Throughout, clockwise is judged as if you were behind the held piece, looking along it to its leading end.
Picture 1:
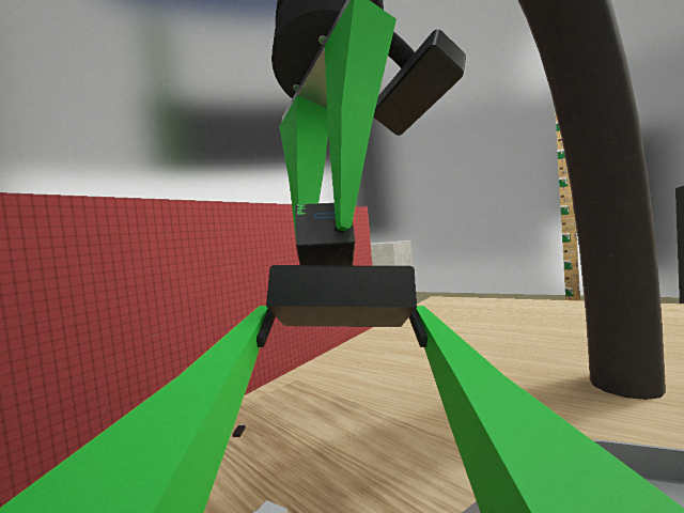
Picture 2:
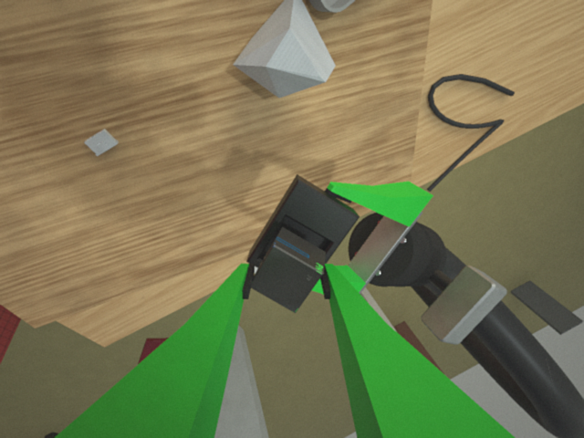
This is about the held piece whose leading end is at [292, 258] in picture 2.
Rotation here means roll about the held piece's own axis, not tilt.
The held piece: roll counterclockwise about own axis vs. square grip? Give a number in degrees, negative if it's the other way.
-29
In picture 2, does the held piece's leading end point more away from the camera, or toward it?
away
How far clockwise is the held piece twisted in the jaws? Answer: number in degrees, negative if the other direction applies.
29
